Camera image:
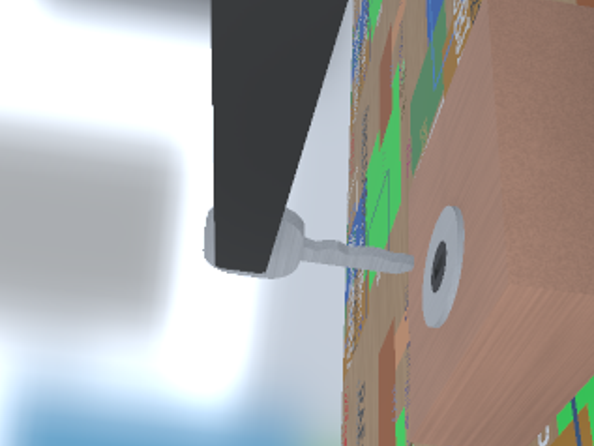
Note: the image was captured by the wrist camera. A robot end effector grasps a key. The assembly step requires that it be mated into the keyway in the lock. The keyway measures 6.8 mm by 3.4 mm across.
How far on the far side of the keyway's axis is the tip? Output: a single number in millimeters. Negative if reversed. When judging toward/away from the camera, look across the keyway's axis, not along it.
-0.1

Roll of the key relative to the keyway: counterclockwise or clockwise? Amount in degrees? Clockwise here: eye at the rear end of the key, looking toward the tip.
Can't tell exactly from this view: probably between 5° clockwise and 28° counterclockwise. I'd look again from closer, or from another side.

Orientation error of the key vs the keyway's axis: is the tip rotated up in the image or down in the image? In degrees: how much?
0°
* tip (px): x=413, y=263
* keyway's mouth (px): x=438, y=266
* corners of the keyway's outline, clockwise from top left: x=442, y=252, x=443, y=264, x=434, y=281, x=434, y=269
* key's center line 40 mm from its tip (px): x=240, y=239
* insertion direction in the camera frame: [0.99, 0.12, 0.10]
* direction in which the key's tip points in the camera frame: [0.99, 0.12, 0.10]
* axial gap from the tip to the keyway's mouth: 6.1 mm
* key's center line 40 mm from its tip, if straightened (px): x=240, y=239
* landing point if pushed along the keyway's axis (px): x=438, y=266
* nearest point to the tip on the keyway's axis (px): x=413, y=263
